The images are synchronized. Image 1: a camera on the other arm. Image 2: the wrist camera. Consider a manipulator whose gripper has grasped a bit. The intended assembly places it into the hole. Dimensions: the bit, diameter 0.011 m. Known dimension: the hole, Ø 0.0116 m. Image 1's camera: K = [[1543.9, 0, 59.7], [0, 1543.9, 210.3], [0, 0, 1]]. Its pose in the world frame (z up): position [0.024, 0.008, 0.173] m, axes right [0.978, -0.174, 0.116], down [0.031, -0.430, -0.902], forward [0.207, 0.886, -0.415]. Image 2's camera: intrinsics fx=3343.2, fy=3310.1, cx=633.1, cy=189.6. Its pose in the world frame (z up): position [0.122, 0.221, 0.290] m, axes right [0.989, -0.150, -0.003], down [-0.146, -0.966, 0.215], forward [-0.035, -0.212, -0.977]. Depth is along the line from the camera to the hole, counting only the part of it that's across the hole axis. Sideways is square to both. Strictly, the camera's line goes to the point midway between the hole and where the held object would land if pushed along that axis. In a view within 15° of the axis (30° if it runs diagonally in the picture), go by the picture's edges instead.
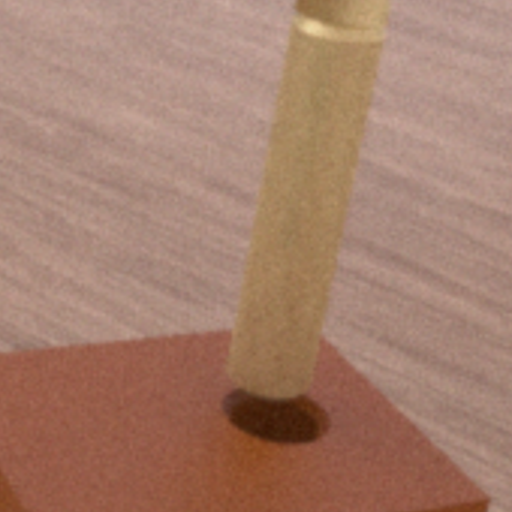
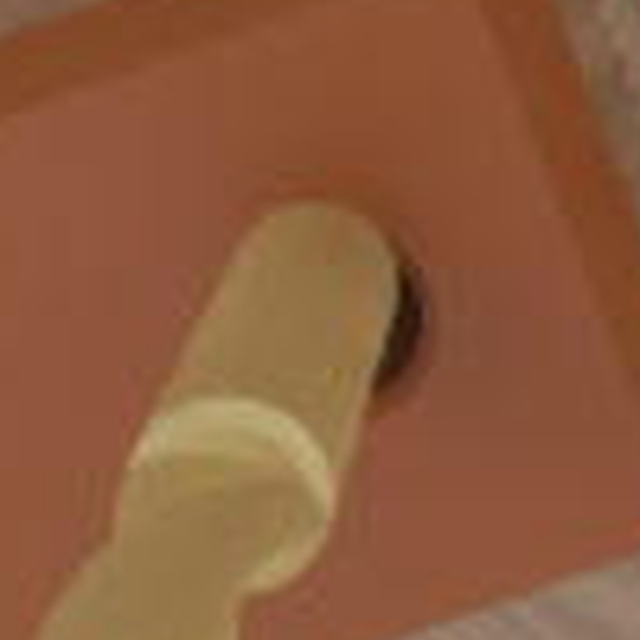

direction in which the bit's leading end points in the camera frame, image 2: [0.00, -0.21, 0.98]
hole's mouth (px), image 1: (276, 413)
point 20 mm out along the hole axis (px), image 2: (306, 408)
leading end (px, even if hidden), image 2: (317, 277)
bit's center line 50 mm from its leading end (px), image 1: (341, 13)
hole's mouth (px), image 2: (335, 326)
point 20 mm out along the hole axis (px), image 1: (304, 275)
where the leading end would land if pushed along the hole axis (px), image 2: (320, 270)
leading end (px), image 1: (266, 382)

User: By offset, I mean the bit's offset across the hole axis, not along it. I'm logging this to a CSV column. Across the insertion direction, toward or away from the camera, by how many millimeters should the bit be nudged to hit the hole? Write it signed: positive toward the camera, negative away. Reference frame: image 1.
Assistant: 3.6

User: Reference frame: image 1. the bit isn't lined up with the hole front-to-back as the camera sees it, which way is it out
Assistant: back, away from the camera
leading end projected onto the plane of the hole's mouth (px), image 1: (264, 396)

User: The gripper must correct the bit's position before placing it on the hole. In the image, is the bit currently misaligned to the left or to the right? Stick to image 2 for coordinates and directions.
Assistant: To the left

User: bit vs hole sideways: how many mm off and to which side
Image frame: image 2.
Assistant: 2.3 mm, left
